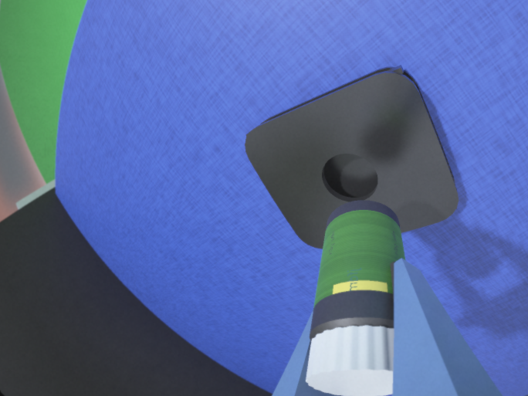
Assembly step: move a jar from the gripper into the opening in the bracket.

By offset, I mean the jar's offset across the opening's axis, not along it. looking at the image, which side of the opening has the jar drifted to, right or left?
right

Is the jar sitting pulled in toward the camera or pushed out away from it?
Pulled in toward the camera, 5.7 mm.

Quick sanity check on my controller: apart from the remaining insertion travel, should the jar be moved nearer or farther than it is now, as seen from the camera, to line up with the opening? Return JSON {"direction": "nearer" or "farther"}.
{"direction": "farther"}

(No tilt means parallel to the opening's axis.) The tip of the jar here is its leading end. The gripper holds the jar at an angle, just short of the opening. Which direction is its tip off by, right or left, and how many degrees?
Left, 9 degrees
